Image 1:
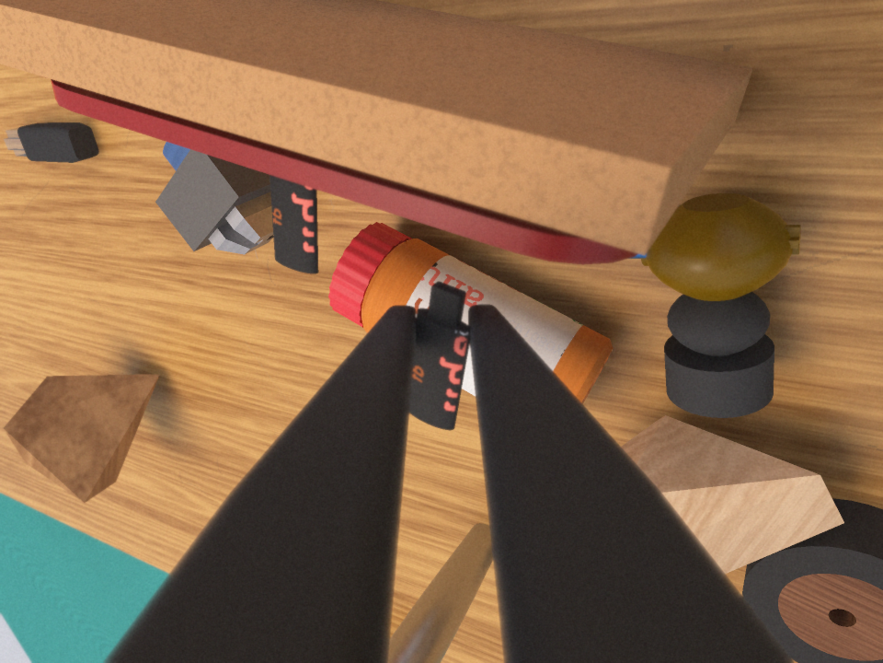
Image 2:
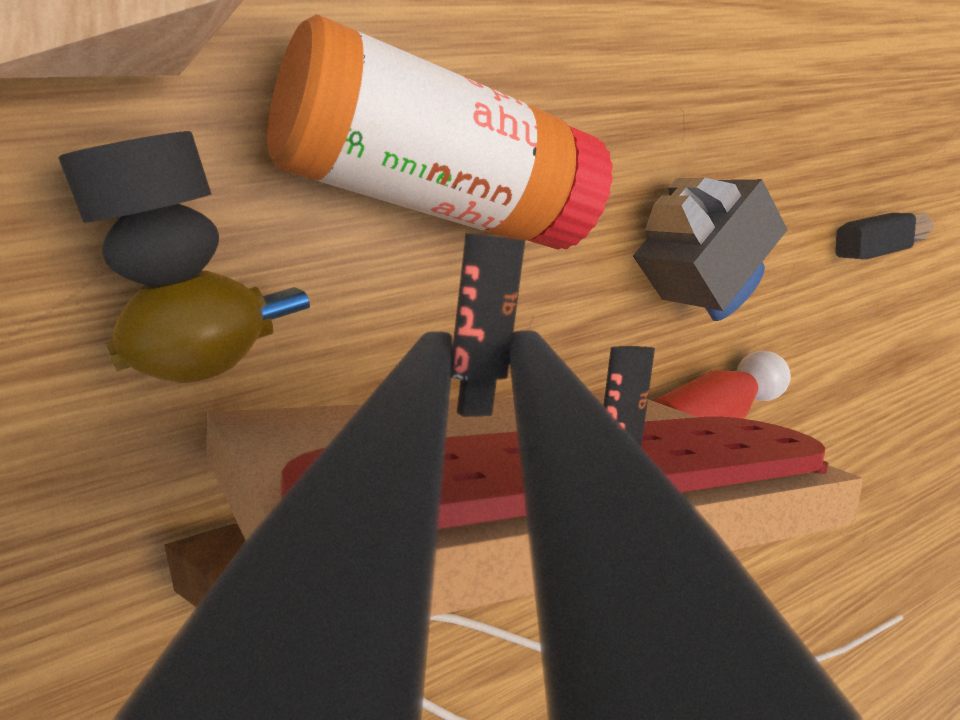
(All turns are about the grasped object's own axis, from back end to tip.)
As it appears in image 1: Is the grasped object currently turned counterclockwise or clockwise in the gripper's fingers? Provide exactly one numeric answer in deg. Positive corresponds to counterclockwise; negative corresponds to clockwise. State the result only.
-29.8
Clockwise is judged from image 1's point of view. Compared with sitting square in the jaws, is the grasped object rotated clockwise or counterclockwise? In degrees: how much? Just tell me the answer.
29.8 degrees clockwise
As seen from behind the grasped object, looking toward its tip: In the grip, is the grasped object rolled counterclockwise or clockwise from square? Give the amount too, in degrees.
29.8 degrees counterclockwise
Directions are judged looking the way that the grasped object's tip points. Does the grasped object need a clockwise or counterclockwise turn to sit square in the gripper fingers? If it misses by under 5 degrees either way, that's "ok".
clockwise
